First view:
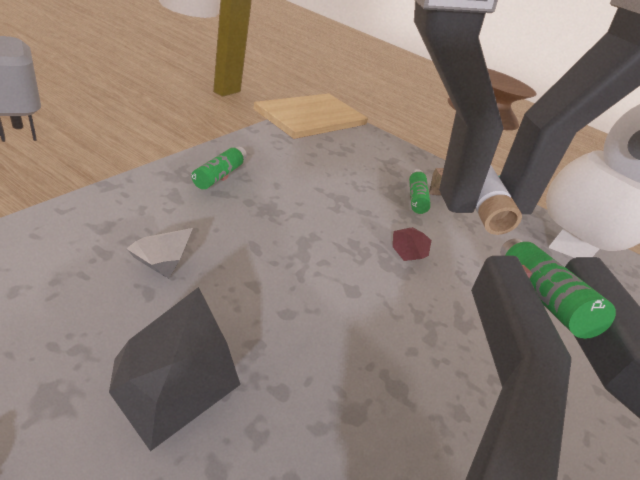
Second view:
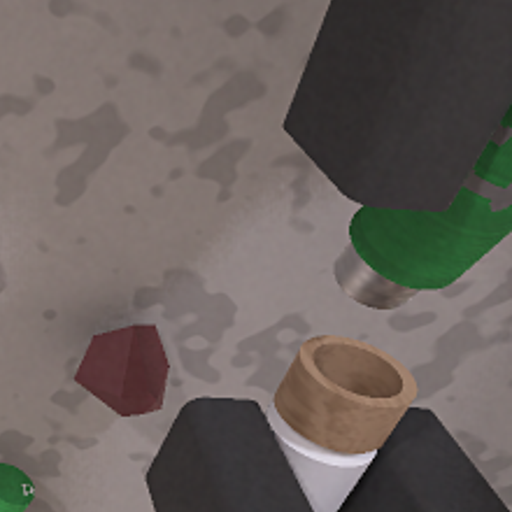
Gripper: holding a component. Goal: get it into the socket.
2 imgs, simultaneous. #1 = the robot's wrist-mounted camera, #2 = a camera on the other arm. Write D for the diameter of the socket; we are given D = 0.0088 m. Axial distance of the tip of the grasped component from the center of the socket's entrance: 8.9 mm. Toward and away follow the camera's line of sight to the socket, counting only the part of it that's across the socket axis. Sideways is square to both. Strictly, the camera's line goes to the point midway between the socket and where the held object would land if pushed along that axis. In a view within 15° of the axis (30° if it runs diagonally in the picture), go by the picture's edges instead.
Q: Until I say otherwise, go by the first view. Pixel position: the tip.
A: (512, 249)
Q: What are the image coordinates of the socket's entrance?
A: (503, 221)
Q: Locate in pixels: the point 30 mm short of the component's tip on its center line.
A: (573, 302)
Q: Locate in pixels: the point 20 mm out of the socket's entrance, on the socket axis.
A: (528, 267)
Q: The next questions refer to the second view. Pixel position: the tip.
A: (370, 279)
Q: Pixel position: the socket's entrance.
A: (357, 369)
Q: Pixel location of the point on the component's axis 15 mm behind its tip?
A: (470, 180)
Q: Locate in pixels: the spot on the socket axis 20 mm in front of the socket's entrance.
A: (459, 205)
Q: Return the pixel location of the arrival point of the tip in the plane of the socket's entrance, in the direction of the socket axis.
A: (331, 346)
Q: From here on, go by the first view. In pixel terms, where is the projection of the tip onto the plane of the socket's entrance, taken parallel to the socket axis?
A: (501, 230)
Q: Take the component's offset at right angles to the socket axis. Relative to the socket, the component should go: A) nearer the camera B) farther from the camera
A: A
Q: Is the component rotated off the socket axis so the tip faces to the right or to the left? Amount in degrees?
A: left, 12°
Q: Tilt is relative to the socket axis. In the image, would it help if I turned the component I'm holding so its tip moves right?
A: Yes
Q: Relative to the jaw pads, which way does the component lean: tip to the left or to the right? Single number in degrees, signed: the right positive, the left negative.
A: -1
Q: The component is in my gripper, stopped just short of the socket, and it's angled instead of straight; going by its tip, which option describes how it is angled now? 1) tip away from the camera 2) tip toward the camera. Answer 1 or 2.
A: 1
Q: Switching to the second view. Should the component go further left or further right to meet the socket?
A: right
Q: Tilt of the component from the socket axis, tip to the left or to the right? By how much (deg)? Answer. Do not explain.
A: left, 11°
